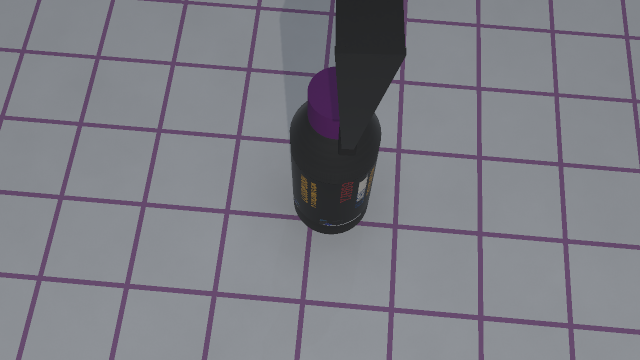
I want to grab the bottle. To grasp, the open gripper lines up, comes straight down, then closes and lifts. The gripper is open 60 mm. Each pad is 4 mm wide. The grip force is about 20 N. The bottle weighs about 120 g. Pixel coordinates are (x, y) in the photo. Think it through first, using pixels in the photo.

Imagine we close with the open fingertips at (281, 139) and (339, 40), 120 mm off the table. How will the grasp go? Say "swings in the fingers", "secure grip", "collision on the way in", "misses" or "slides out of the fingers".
Way in: clear.
The fingers overlap it by 6 mm from their tips.
They meet a corner or a slope.
That's too steep for friction to hold.
Answer: slides out of the fingers
